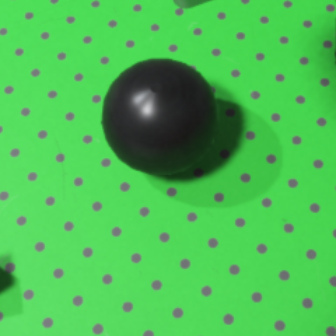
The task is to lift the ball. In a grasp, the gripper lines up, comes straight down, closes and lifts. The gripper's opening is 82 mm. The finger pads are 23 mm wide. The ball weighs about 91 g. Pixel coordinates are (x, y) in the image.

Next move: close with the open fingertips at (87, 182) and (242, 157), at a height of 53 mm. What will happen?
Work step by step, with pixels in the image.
Way in: clear.
Between the pads: nothing. They close 4 mm to the side of it.
Answer: The fingers miss it, and close on air.
